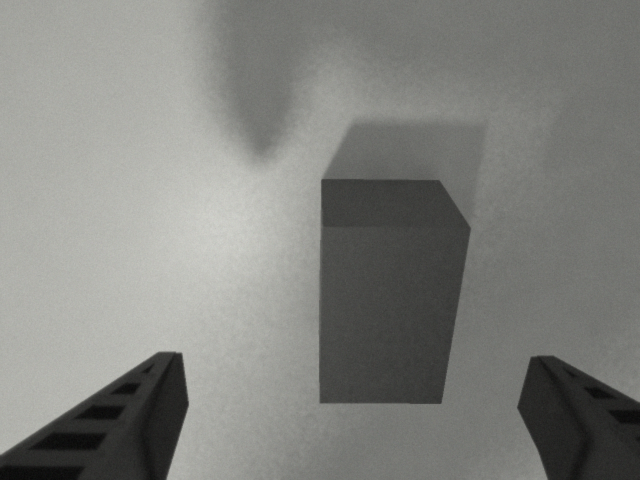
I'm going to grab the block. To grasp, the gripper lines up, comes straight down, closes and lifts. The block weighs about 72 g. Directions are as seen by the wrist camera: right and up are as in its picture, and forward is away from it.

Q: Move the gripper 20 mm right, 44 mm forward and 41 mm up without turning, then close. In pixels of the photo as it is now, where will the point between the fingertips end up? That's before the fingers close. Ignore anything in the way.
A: (411, 204)

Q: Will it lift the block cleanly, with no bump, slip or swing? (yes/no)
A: yes

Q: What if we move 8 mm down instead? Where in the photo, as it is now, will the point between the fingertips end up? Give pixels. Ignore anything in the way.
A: (355, 415)

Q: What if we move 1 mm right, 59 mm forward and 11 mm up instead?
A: (346, 297)
